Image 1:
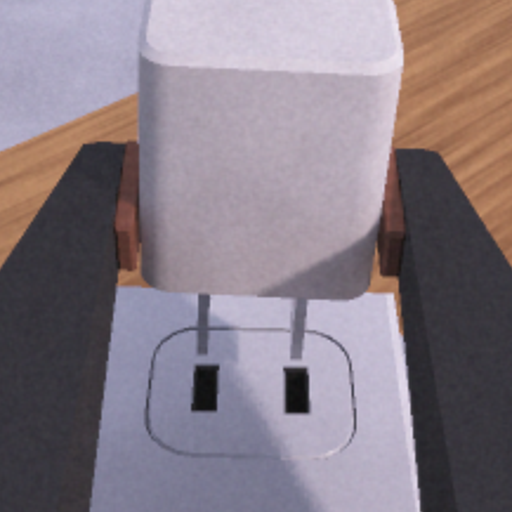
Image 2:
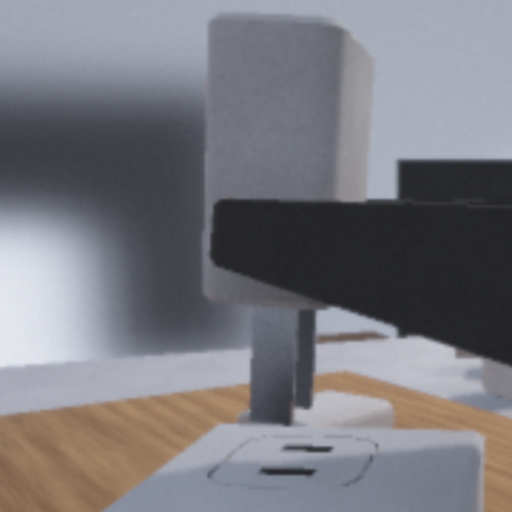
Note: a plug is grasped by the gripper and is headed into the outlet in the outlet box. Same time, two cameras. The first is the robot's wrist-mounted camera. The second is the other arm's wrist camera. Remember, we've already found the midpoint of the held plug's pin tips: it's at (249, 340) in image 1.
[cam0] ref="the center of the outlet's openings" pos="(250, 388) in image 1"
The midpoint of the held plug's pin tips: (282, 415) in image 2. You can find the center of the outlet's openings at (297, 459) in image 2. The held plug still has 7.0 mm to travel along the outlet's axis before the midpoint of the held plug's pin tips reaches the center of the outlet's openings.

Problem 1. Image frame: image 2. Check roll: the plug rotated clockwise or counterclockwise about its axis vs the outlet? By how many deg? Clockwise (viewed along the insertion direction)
0°

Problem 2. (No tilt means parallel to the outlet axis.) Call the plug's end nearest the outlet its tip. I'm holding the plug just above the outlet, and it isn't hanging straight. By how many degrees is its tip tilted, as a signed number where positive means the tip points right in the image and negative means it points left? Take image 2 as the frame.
-5°

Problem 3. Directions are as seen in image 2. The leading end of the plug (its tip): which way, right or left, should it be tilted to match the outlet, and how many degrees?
Right, 5°

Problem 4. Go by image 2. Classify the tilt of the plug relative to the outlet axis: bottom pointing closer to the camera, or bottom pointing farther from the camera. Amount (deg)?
closer, 1°

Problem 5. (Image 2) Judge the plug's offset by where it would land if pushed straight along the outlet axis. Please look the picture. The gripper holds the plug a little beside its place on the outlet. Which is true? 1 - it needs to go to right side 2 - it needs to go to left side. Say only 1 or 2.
1

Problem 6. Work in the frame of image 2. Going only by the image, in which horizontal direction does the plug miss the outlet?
Leftward
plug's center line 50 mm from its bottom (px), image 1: (269, 41)
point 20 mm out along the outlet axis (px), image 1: (253, 279)
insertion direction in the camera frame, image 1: [-0.01, 0.89, 0.46]
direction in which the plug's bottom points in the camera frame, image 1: [-0.04, 0.85, 0.53]
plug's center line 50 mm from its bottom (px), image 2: (297, 62)
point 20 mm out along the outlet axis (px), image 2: (292, 330)
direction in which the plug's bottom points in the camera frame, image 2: [-0.07, 0.96, 0.26]
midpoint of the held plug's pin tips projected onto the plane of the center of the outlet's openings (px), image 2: (284, 459)
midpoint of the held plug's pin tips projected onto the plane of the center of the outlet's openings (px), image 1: (248, 377)
